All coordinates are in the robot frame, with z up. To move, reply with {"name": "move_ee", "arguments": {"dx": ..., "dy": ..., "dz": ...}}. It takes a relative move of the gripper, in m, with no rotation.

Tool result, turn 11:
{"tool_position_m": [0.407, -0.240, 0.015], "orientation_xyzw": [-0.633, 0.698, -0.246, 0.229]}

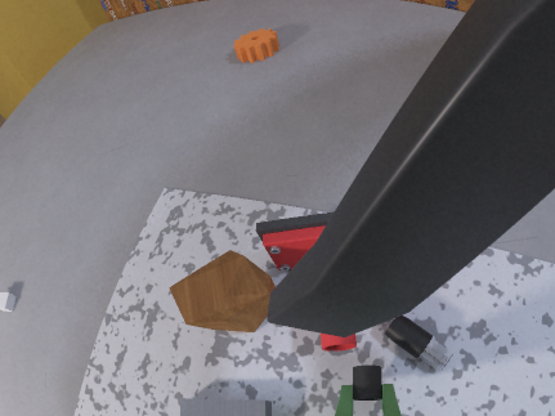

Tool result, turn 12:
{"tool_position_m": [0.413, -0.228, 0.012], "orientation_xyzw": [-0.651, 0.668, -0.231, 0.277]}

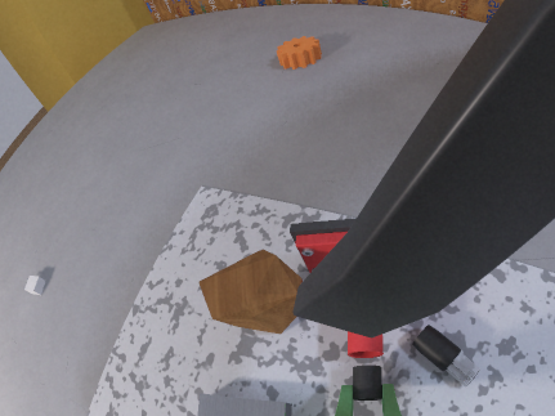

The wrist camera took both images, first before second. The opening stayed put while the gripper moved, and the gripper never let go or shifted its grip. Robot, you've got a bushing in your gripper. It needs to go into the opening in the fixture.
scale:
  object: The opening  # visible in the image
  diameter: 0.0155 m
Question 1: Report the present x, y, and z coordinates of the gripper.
[0.413, -0.228, 0.012]
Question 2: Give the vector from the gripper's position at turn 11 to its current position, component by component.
[0.006, 0.012, -0.003]
